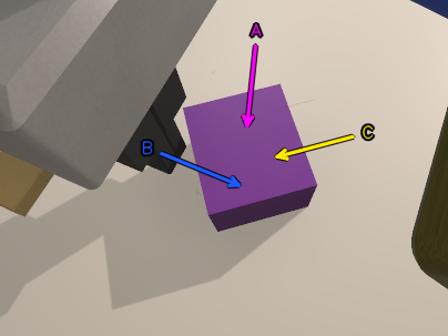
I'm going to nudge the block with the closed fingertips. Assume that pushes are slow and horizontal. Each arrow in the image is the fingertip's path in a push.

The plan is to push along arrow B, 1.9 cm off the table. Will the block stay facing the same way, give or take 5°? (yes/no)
no
